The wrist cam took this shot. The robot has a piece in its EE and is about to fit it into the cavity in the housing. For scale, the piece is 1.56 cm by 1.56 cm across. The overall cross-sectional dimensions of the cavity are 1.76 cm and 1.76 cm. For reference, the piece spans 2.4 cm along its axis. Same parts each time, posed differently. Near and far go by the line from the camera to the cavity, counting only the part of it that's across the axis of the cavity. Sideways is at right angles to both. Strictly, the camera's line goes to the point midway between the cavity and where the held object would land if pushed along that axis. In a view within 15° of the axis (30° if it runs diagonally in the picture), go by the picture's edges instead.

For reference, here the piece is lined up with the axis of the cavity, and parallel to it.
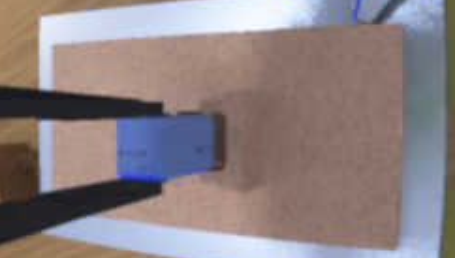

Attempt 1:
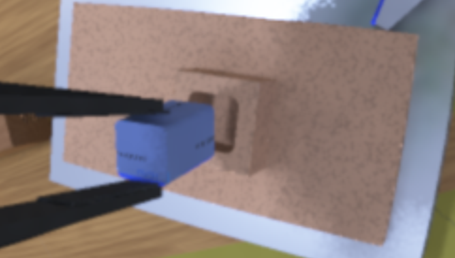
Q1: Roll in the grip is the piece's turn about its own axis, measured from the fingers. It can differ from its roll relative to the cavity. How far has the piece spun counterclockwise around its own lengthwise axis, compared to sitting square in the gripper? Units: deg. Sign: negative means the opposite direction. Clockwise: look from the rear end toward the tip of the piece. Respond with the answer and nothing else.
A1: -6
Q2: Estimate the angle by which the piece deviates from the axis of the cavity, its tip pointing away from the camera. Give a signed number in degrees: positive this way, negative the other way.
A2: -3
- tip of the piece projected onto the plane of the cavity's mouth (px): (215, 122)
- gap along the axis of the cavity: 16.1 mm

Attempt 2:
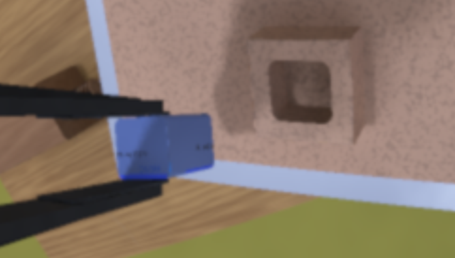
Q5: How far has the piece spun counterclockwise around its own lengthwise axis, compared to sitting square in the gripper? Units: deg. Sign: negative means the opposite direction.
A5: 5
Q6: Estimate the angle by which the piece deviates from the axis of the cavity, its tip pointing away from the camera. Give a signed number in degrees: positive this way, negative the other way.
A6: 14
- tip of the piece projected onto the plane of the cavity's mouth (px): (204, 128)
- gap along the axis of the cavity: 10.0 mm

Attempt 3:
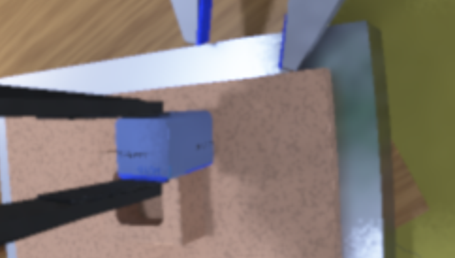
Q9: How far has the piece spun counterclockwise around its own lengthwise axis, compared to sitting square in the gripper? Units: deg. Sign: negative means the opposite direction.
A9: 1
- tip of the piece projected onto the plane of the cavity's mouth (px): (189, 137)
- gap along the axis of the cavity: 0.7 mm

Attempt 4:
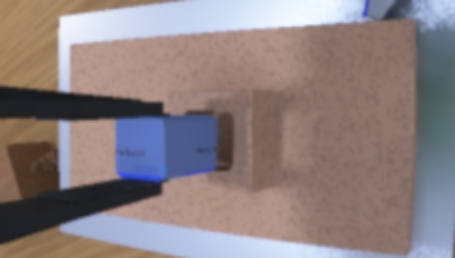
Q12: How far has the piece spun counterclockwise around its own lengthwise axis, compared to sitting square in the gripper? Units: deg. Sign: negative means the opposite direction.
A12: 0
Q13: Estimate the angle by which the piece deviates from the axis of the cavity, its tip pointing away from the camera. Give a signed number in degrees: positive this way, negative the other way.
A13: 0
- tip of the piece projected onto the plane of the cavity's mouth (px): (205, 141)
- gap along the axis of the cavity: 6.5 mm

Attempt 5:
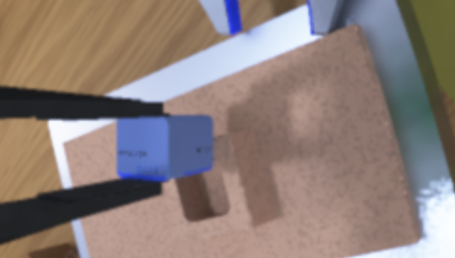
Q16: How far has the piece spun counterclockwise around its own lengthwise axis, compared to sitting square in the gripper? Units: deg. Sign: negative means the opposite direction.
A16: 0
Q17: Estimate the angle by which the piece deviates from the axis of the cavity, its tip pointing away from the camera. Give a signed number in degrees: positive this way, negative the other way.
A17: 7
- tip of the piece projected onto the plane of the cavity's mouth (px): (208, 139)
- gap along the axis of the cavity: 10.5 mm

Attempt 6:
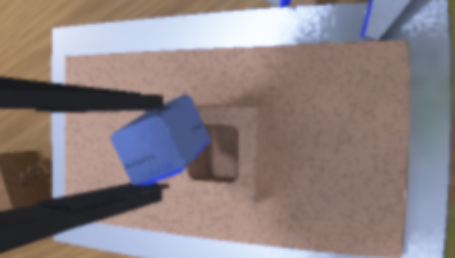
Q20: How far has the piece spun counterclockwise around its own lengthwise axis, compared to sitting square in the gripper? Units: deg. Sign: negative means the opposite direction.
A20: 22
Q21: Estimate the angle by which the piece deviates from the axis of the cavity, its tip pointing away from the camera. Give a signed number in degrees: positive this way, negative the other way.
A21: 10
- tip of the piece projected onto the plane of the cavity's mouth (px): (199, 125)
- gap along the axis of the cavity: 14.0 mm

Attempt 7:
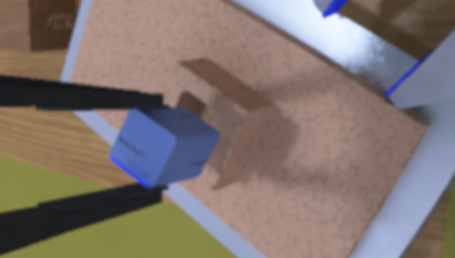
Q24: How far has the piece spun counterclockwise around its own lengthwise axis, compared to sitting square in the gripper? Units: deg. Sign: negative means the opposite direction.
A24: -30
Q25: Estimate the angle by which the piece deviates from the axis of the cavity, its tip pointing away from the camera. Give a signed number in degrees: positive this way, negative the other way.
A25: 13
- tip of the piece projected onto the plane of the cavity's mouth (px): (206, 137)
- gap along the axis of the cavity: 8.2 mm
